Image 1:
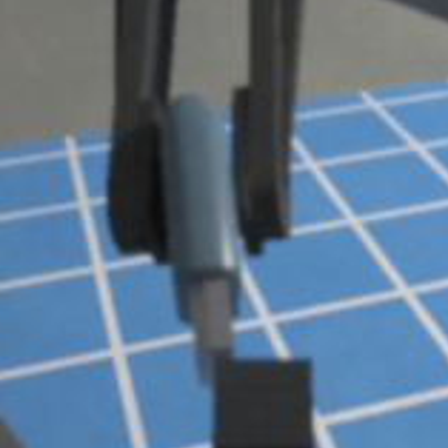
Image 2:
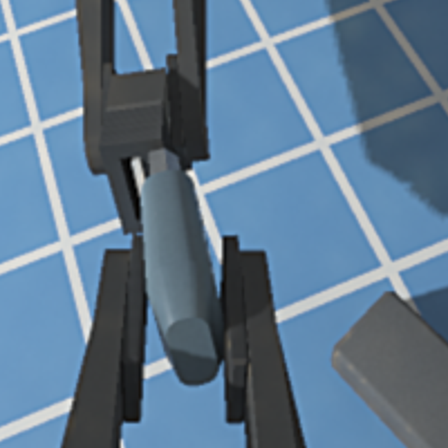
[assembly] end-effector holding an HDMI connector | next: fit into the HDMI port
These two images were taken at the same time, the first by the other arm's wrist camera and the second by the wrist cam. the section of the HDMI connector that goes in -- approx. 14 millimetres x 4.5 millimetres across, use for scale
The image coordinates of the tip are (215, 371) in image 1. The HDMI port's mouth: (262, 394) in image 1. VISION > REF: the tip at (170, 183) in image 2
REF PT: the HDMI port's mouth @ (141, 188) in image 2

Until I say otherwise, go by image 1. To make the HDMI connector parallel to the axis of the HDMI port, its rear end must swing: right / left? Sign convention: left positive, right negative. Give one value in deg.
-7
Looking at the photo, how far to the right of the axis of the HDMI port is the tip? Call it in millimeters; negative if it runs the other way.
-6
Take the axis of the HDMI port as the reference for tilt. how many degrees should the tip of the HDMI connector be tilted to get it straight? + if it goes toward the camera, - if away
+6°
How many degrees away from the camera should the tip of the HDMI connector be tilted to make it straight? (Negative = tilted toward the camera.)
-6°
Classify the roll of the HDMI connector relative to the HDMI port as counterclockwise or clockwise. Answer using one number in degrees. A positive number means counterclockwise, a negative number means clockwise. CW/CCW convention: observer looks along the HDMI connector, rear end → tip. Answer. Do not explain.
1
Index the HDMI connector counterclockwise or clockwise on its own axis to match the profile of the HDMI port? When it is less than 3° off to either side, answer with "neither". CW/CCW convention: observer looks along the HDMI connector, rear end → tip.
neither
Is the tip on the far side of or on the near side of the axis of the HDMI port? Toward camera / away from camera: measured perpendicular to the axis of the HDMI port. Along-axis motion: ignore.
Near side
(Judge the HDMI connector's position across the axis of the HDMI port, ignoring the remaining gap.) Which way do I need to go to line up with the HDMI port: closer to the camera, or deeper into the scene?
Deeper into the scene.
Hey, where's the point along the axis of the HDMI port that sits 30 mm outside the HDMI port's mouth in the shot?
(261, 188)
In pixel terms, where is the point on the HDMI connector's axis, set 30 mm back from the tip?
(194, 156)
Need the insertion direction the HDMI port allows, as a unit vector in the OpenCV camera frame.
[0.00, 0.81, -0.59]
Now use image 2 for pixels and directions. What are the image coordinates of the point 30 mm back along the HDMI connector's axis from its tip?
(187, 314)
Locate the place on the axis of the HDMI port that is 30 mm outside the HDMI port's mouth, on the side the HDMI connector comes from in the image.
(128, 338)
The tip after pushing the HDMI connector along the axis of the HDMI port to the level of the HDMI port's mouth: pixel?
(170, 175)
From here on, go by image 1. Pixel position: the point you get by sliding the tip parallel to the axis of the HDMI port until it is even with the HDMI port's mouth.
(215, 387)
